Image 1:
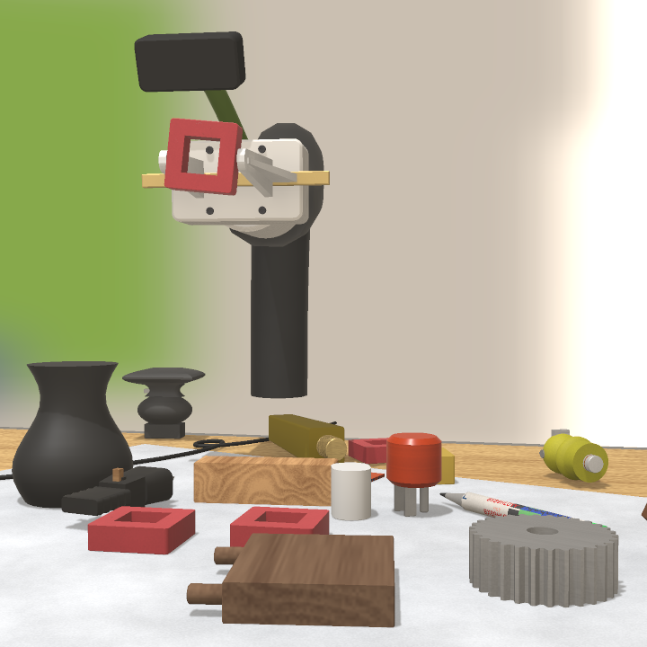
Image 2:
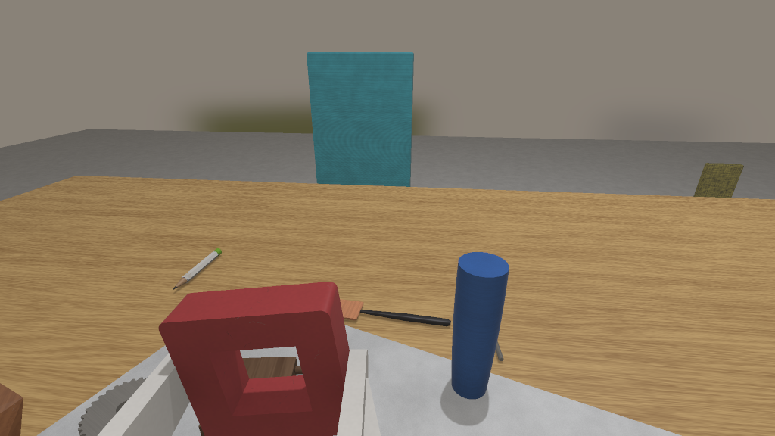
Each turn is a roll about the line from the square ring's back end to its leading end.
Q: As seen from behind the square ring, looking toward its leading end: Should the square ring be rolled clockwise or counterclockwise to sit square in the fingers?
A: clockwise
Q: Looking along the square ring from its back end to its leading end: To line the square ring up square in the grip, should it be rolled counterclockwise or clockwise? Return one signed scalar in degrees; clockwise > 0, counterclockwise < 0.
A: 6.2
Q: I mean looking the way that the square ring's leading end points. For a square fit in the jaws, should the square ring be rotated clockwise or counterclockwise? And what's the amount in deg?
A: clockwise, 6.2°
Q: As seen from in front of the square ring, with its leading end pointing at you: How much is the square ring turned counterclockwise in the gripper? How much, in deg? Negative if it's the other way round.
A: -6.2
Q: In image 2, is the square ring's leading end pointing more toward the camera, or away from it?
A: away
